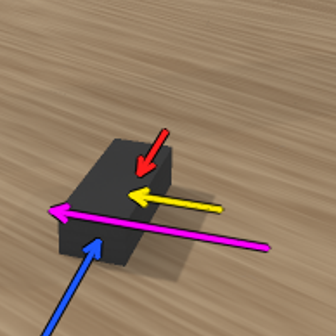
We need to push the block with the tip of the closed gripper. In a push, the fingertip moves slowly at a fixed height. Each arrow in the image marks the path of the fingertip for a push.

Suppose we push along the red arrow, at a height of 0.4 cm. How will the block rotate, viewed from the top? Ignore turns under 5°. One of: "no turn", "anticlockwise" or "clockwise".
no turn

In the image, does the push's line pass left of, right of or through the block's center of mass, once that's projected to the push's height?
Through it

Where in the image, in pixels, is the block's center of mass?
(119, 196)

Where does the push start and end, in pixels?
From (165, 132) to (139, 173)
